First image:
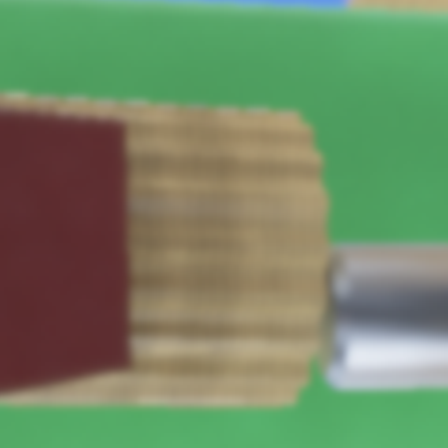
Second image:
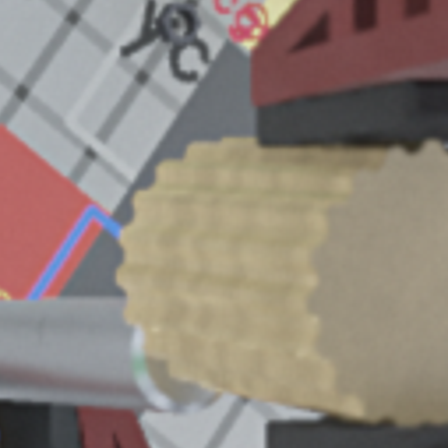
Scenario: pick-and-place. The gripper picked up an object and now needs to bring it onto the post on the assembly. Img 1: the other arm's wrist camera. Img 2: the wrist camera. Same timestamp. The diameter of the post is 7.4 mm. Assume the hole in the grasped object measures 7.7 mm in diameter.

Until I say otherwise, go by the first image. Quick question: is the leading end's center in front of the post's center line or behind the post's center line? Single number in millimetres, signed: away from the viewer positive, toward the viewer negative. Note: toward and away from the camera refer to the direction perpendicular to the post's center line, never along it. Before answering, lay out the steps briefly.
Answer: The first image: leading end at (286, 260), post at (323, 316)
The second image: leading end at (226, 263), post at (189, 355)
Let g be the gap along the axis, d the offset away from the first image's camera, and s the offset downward in the first image
s ≈ -3.0 mm
In the first image it looks 2.0 mm out along the axis: 0.98 g + 0.2 d = 2.0
In the second image it looks -5.8 mm across the axis (down is positive): -0.98 d + 0.18 s = -5.8
Solving: g = 0.9 mm, d = 5.4 mm
Final answer: +5.4

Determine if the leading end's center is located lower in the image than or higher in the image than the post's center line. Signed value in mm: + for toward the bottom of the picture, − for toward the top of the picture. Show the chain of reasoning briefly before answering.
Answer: Leading end at (286, 260), post at (323, 316)
Gap along the axis ≈ 0.9 mm
Pushed straight on, it lands at (303, 260)
Its miss has a component of 56.3 px toward the top of the picture
Scale that way ≈ 19.03 px/mm
Offset = 56.3 / 19.03 = 3.0 mm
Final answer: -3.0

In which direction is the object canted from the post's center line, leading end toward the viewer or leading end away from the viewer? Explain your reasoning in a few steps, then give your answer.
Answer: If it were straight, the object would be seen about 79° from end-on
It's seen about 74° from end-on
Its back end leans 79 - 74 = 5° toward the viewer, so its leading end points away from the viewer
Final answer: away

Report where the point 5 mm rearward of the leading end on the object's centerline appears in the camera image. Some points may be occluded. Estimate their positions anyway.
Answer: (195, 256)

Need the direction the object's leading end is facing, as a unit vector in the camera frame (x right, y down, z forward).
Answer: [0.93, 0.02, 0.37]

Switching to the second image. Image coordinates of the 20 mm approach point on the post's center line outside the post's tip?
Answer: (367, 361)

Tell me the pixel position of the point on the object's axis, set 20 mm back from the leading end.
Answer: (424, 287)

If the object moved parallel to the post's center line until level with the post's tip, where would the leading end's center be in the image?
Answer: (219, 263)
